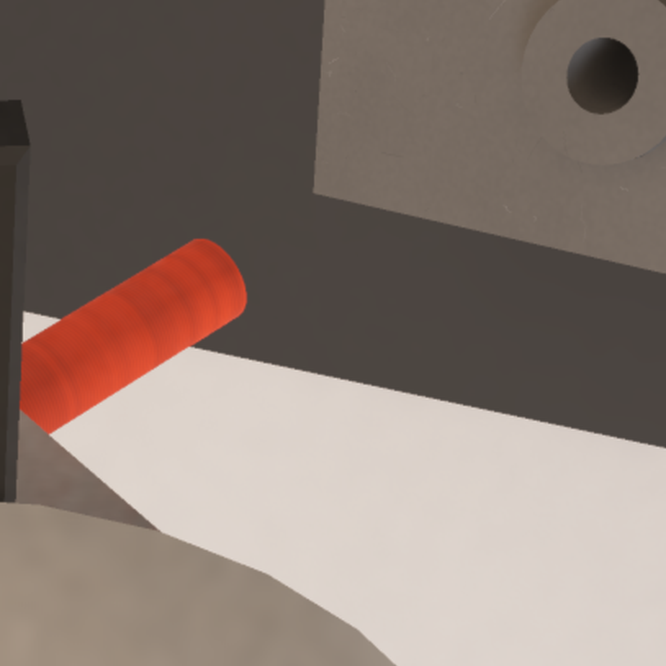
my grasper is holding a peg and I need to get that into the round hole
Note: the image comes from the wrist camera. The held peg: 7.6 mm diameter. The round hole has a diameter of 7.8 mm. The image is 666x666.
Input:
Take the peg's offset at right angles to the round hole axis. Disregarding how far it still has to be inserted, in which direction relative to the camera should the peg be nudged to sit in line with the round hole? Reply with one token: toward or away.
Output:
toward
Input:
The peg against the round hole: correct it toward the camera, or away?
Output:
toward the camera
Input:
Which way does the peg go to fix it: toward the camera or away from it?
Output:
Toward the camera, 1.9 mm.
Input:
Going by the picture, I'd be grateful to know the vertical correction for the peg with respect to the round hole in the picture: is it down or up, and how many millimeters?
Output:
Up, 6.1 mm
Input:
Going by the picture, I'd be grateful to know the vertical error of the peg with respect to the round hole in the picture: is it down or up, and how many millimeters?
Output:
Down, 6.1 mm
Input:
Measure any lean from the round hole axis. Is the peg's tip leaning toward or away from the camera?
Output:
It's leaning toward the camera.
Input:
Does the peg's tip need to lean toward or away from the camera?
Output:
It needs to lean away from the camera.
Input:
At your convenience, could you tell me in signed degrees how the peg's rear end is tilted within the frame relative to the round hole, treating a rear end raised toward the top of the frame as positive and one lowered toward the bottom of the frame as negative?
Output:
-10°
